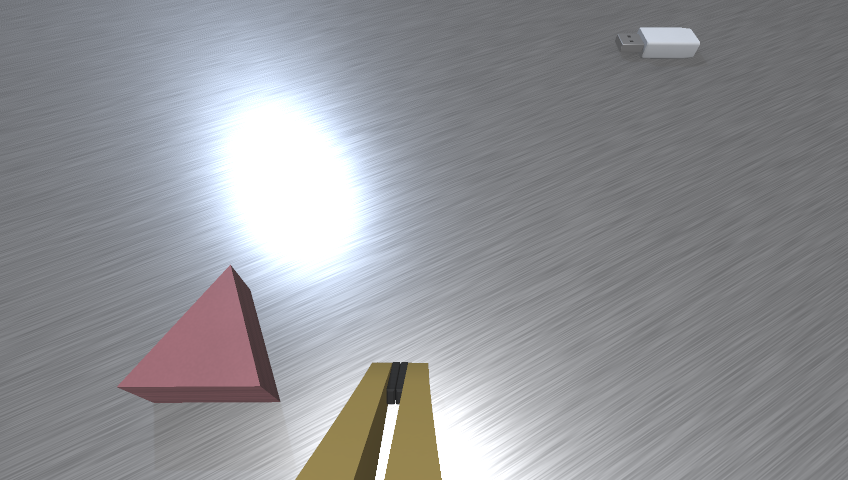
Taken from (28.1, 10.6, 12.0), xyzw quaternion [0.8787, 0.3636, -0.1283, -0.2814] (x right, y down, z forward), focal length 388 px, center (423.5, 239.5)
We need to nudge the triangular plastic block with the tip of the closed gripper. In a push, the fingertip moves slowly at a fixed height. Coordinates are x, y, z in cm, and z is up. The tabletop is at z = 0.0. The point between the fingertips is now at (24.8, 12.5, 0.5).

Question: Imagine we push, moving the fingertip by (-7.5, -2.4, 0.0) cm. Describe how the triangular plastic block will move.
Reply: It slides, and turns counterclockwise by about 20° (seen from above).
